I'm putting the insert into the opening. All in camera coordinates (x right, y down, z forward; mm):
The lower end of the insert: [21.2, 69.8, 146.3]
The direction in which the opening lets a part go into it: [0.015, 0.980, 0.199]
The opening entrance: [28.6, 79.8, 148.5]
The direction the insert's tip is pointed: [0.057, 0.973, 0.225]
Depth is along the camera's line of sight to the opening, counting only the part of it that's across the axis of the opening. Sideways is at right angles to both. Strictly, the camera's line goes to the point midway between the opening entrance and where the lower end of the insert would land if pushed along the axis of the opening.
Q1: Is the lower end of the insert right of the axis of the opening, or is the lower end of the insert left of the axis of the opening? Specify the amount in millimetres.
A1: 7.1 mm left

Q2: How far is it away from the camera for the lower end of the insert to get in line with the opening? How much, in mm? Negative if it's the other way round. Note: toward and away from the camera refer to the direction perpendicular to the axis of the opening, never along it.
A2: +1.4

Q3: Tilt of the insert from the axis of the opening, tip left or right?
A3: right

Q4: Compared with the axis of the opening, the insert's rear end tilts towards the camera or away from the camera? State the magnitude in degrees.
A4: 2° towards
